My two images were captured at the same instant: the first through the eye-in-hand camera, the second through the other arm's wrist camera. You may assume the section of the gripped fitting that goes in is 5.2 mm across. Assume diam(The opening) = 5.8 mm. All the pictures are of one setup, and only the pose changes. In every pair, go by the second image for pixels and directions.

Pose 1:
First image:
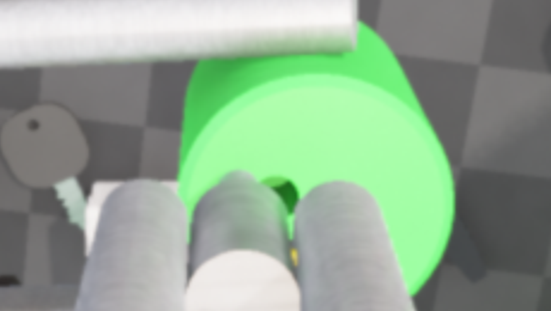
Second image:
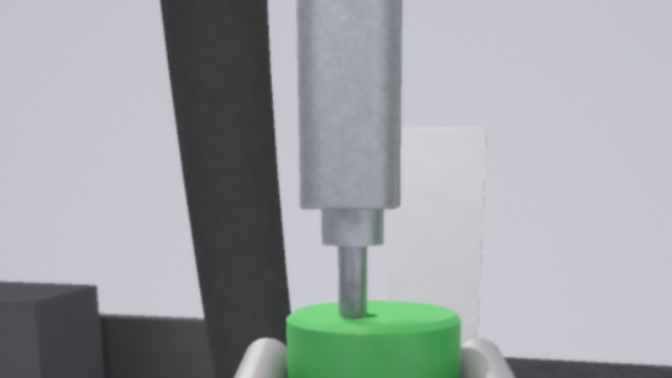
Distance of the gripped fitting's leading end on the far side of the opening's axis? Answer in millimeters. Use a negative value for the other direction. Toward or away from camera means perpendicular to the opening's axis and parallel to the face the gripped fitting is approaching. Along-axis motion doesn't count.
-4
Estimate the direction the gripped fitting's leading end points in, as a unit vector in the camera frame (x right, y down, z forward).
[0.00, 0.98, 0.20]

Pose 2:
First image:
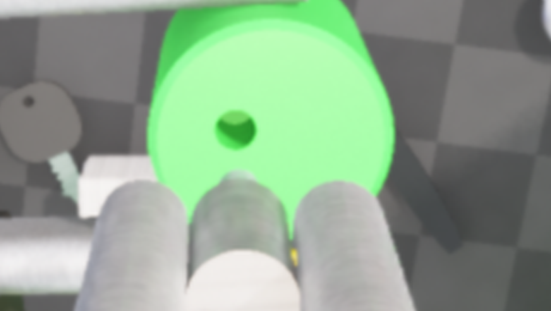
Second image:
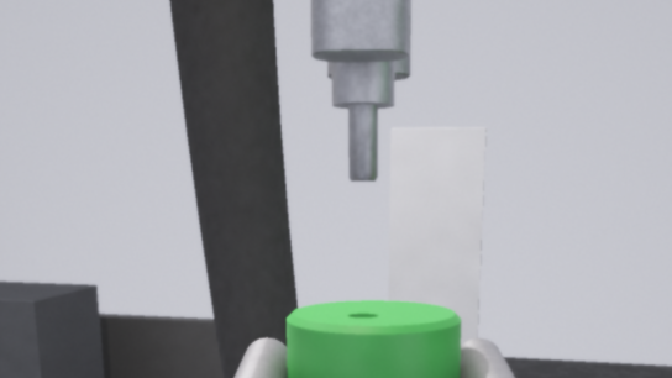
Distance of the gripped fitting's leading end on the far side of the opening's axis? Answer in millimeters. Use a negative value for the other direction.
0
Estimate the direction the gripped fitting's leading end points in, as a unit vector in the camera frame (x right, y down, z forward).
[0.00, 0.98, 0.20]

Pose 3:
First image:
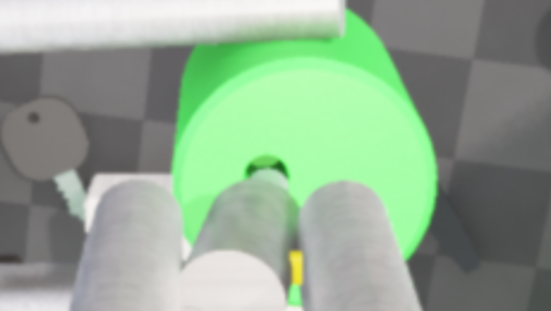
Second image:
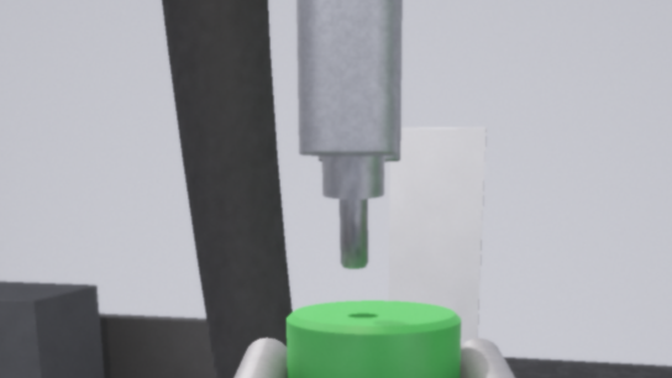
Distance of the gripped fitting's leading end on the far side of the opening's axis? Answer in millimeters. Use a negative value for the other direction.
0
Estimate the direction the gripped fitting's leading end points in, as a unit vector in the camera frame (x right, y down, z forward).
[0.01, 0.94, 0.33]

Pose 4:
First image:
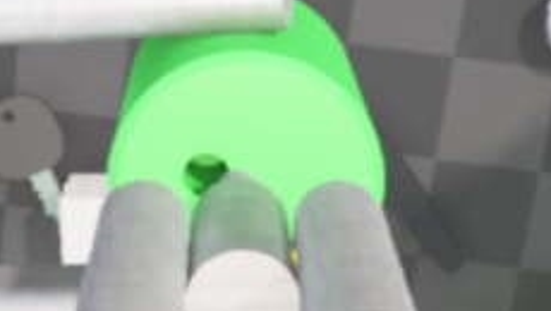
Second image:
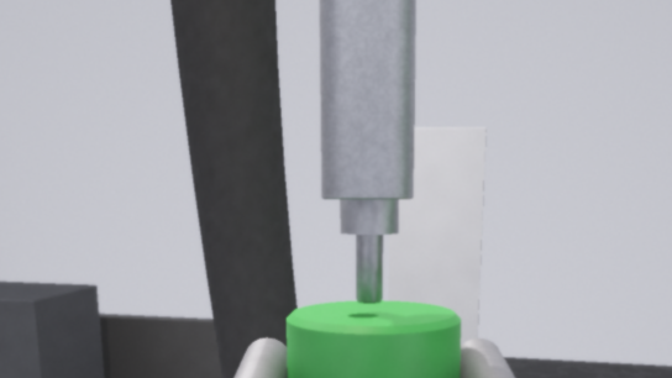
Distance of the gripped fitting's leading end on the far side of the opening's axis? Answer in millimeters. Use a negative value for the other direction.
4
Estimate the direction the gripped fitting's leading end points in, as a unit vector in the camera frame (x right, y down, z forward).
[0.00, 0.98, 0.20]

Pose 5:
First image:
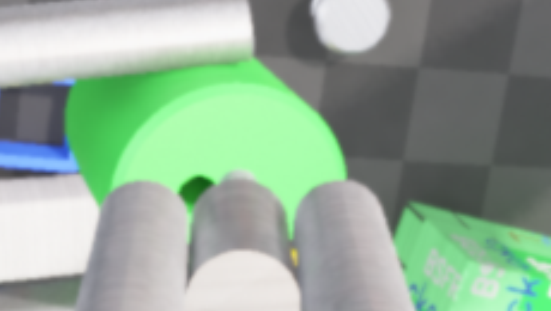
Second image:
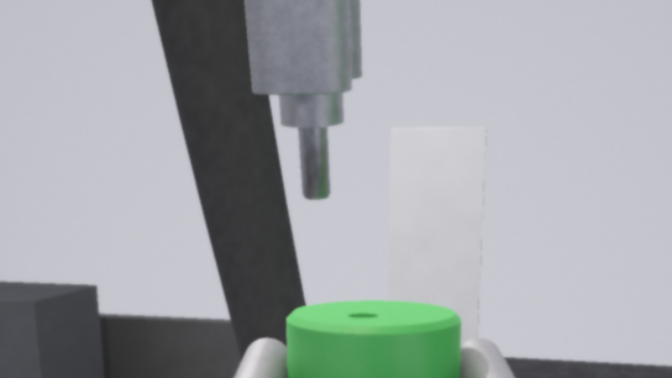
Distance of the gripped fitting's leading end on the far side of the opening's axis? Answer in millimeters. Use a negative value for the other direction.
1
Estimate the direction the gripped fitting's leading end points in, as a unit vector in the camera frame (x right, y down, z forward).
[0.03, 0.90, 0.43]
